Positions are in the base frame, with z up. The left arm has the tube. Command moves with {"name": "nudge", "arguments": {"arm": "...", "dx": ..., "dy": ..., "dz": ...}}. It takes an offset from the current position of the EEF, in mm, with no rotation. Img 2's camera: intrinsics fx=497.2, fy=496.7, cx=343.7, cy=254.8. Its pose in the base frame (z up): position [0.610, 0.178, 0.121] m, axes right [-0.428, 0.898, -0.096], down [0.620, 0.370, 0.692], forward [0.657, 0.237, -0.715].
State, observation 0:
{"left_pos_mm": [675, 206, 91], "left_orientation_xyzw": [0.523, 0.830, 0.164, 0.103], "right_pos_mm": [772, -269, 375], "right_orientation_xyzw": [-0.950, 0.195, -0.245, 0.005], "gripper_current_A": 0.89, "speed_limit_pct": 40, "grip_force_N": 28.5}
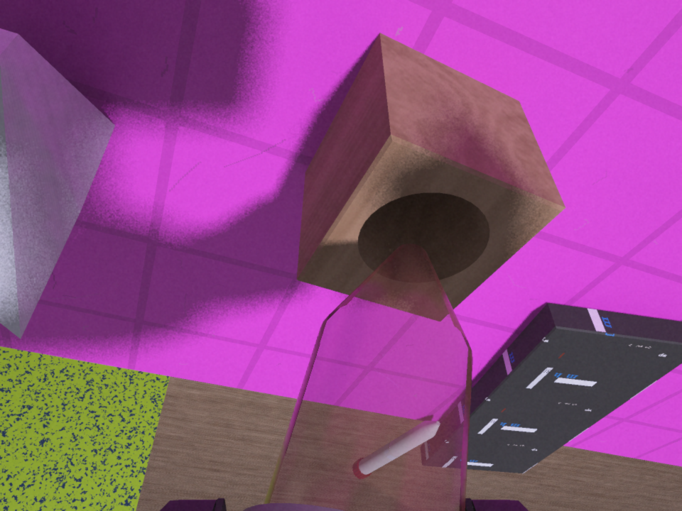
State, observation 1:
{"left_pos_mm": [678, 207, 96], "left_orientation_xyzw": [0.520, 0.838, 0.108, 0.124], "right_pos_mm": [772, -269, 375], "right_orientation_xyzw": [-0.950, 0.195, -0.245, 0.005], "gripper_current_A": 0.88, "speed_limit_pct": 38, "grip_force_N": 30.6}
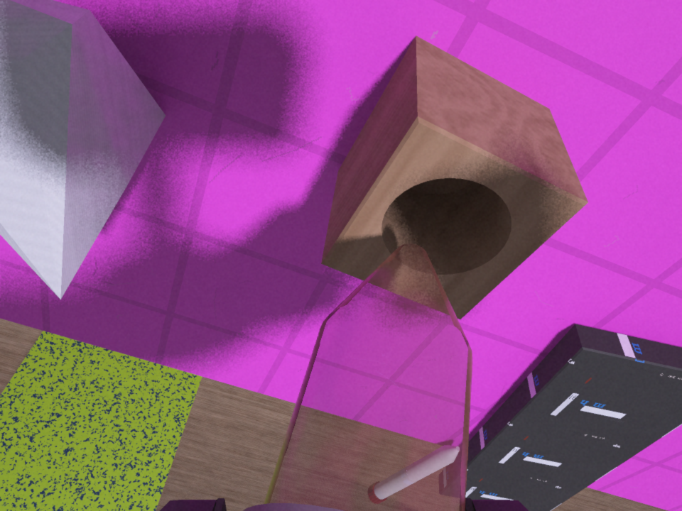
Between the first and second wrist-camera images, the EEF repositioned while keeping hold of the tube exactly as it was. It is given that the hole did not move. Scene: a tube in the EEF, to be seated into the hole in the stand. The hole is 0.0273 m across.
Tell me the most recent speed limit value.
38%
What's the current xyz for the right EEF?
[772, -269, 375]
